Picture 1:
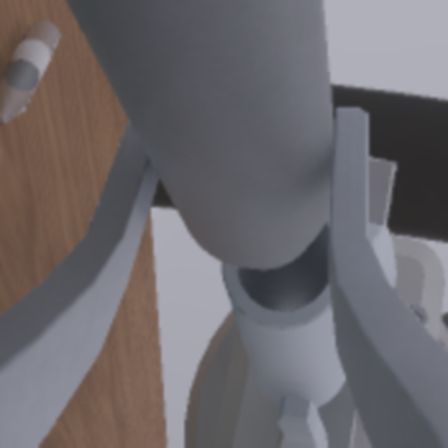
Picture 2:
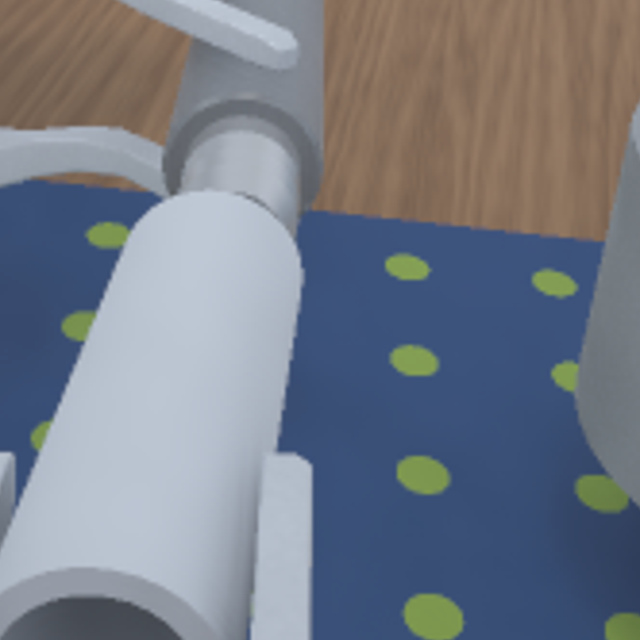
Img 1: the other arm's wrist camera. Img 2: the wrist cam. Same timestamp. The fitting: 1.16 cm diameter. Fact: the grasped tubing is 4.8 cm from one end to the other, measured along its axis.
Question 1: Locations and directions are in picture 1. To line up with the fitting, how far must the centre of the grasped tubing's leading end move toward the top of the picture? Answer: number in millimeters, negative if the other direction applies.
1.6

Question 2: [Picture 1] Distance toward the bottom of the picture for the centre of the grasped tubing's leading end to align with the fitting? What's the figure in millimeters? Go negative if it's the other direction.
-1.6

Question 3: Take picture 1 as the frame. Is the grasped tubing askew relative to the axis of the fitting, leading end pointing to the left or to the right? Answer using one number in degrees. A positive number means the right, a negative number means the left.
1

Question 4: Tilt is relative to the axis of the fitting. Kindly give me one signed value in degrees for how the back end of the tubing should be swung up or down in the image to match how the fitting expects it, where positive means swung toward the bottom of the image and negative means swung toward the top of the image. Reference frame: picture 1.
-4°

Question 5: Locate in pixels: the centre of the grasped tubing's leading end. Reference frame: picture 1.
(285, 255)

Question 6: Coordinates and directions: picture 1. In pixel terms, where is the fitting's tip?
(269, 220)

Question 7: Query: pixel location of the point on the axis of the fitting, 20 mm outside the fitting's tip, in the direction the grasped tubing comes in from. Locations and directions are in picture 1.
(281, 261)

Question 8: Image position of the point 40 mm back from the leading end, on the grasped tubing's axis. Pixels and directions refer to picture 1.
(299, 338)

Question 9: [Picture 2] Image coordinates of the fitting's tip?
(234, 238)

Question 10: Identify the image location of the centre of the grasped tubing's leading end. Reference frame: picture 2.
(212, 272)

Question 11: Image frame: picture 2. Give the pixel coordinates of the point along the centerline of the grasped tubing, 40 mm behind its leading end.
(123, 588)

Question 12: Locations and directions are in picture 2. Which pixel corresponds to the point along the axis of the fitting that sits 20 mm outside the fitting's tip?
(219, 353)

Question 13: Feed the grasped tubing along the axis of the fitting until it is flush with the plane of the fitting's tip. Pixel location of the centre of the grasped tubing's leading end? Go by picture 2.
(219, 222)

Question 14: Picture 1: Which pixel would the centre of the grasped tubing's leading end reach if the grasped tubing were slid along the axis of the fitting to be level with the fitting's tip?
(280, 235)

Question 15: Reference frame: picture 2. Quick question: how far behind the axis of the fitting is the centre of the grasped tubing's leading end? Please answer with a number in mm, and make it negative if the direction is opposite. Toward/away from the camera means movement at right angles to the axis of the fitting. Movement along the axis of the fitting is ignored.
-1.4

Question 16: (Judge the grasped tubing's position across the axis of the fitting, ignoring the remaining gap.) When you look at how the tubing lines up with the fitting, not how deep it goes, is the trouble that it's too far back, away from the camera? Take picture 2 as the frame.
No
